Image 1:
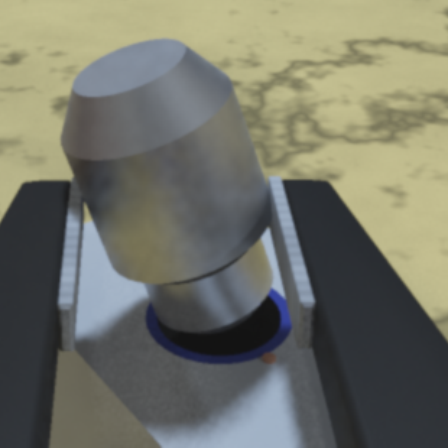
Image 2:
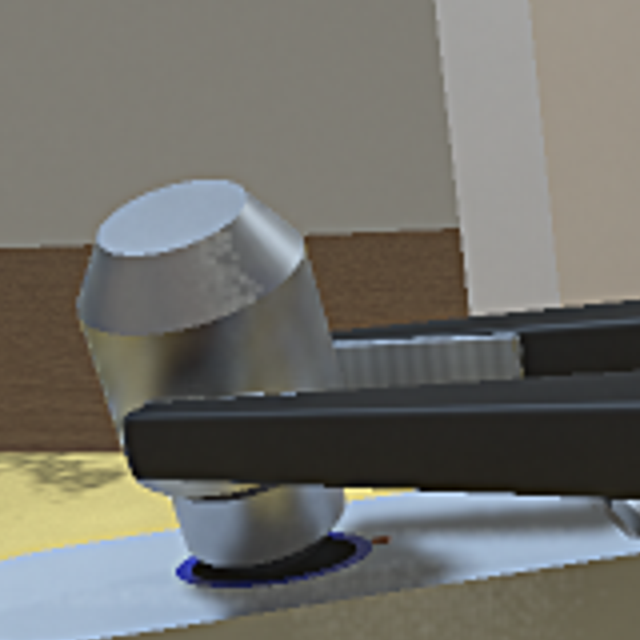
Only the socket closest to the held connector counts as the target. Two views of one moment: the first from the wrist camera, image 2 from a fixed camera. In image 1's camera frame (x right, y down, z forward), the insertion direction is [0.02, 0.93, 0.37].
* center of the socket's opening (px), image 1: [218, 316]
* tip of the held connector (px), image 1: [219, 304]
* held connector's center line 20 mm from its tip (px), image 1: [177, 194]
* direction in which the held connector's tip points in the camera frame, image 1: [0.32, 0.88, 0.35]
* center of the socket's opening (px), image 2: [273, 559]
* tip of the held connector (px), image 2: [271, 541]
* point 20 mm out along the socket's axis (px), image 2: [250, 385]
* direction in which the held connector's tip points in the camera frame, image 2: [0.29, 0.80, 0.53]
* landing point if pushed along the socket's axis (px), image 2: [274, 559]
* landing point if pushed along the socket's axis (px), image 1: [219, 316]
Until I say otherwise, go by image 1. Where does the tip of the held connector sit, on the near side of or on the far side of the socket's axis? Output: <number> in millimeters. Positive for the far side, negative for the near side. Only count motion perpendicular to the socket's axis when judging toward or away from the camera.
0.0
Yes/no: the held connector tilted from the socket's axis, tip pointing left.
no
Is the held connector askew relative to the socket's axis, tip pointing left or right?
right
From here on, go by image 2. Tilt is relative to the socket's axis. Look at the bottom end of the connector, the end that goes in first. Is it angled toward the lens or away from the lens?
away
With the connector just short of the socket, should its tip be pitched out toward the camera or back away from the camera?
Out toward the camera
